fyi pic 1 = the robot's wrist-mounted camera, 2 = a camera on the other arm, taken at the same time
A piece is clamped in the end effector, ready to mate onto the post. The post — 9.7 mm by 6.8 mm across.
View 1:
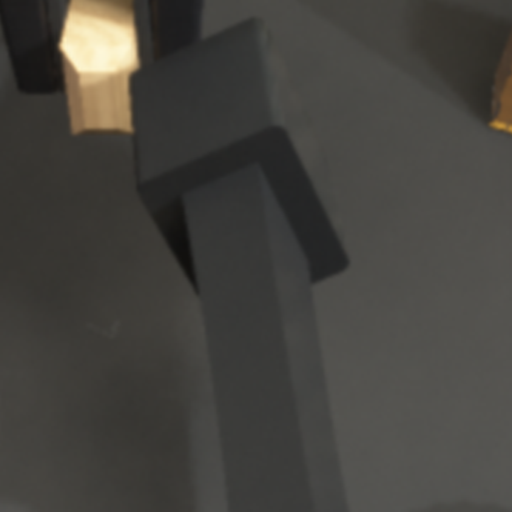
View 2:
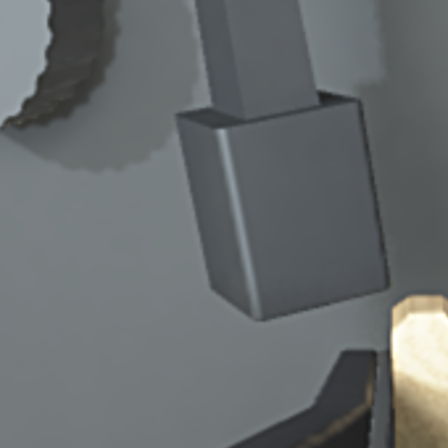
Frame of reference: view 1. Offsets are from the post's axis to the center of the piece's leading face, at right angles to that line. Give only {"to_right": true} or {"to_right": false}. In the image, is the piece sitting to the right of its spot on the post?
{"to_right": true}
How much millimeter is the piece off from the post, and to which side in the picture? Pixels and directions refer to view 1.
12.9 mm to the right
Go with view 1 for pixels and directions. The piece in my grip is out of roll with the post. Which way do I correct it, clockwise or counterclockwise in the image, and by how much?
Clockwise, by 22°.
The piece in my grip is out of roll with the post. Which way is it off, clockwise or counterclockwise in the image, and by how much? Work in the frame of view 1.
Counterclockwise, by 22°.
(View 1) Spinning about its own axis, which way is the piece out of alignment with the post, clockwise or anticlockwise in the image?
It's out anticlockwise.
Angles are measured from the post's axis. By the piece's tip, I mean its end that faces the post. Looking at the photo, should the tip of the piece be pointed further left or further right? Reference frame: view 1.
It should be pointed further right.
